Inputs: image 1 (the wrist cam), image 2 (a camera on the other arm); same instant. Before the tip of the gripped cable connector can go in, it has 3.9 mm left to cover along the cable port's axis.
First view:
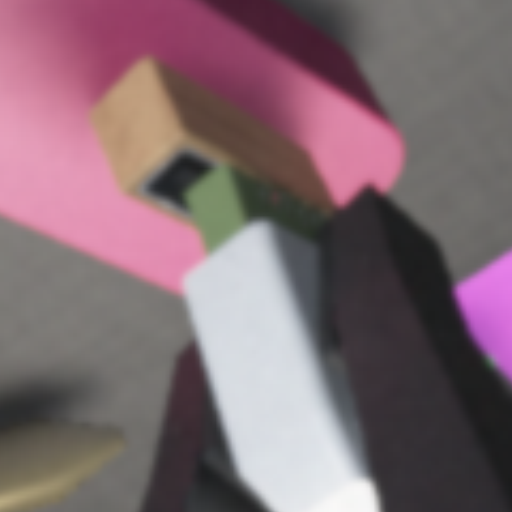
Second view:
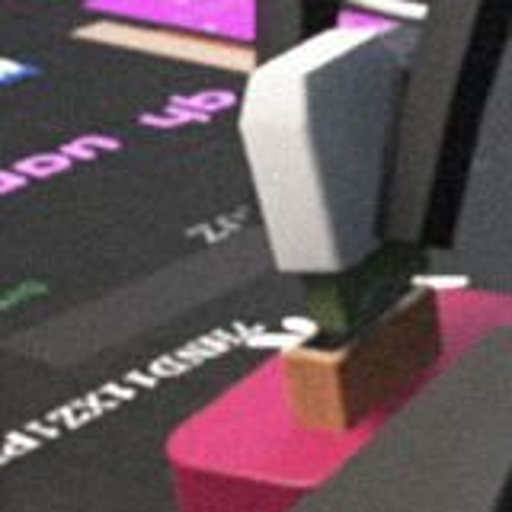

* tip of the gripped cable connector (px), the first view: [280, 215]
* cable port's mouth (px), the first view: [239, 209]
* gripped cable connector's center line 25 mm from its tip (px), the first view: [349, 410]
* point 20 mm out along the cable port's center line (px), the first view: [305, 347]
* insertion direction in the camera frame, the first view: [-0.35, -0.71, 0.60]
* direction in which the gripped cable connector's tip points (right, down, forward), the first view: [-0.28, -0.78, 0.56]
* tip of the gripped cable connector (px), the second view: [375, 297]
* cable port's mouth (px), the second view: [360, 315]
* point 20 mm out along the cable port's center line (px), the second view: [342, 193]
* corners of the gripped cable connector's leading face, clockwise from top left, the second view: [313, 331], [399, 265], [432, 265], [348, 332]
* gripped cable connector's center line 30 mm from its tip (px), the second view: [328, 106]
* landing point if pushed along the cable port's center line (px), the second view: [378, 321]
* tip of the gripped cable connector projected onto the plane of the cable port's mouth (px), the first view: [268, 190]
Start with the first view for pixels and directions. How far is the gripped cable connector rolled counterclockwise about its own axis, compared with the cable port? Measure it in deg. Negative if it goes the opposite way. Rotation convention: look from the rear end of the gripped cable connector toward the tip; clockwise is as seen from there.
1
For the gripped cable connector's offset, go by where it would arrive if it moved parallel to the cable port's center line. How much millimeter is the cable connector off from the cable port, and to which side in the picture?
3.7 mm to the right
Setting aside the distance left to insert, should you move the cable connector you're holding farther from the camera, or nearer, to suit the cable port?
Farther
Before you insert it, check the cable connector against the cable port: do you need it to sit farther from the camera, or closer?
Farther
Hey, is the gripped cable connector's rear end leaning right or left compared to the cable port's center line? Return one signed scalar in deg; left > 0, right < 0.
5
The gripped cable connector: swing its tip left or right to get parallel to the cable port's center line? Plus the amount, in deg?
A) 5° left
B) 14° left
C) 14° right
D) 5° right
A
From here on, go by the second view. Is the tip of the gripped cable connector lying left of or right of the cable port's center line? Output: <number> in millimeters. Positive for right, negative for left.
2.6
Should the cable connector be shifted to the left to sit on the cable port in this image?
Yes
